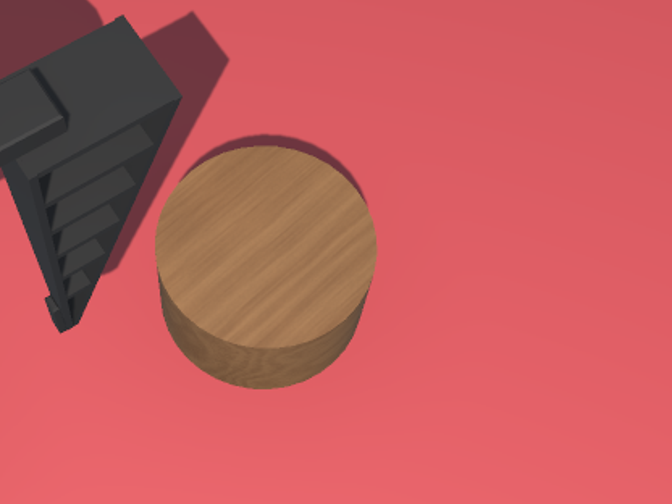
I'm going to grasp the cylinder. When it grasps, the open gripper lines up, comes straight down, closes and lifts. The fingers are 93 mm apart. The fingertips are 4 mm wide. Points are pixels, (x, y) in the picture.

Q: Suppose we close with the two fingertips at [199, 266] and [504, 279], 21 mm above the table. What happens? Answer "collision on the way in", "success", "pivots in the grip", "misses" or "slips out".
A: collision on the way in
